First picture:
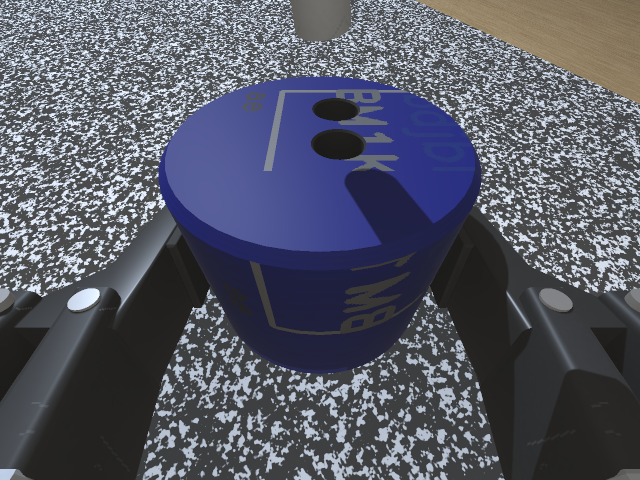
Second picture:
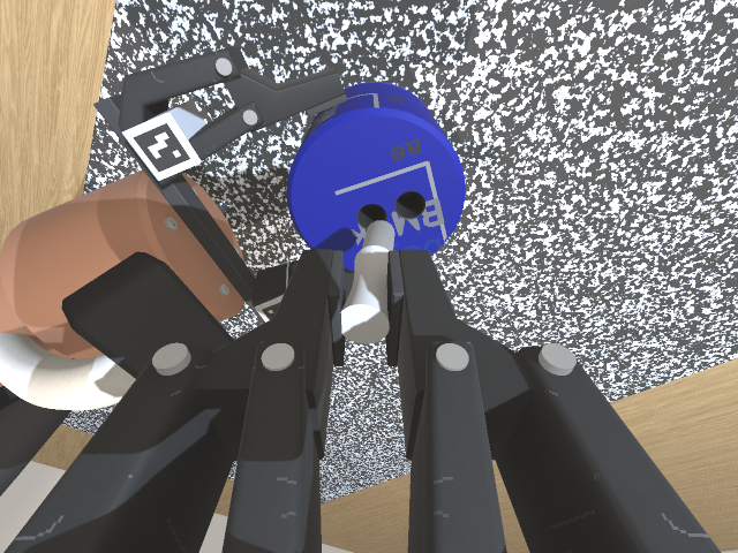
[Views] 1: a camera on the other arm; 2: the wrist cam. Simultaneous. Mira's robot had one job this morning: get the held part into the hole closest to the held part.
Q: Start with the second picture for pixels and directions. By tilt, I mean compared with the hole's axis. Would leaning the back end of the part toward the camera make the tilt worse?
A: Yes

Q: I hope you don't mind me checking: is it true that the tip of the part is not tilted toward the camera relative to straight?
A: Yes

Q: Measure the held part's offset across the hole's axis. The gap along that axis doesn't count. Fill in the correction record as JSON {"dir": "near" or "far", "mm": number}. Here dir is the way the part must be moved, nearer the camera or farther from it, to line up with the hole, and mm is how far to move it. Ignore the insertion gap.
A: {"dir": "far", "mm": 4.1}

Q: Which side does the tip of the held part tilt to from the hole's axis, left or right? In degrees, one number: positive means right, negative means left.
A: 7

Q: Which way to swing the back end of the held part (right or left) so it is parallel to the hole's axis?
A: Right
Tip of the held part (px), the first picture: (323, 29)
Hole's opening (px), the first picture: (338, 143)
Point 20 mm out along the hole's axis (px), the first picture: (345, 17)
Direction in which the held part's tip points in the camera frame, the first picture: [0.11, 0.57, 0.81]
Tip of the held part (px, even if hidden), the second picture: (380, 232)
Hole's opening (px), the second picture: (371, 217)
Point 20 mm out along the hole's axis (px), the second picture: (372, 248)
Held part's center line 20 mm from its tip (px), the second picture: (374, 266)
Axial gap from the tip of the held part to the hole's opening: 17.6 mm
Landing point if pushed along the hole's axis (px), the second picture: (379, 206)
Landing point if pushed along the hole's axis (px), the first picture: (322, 133)
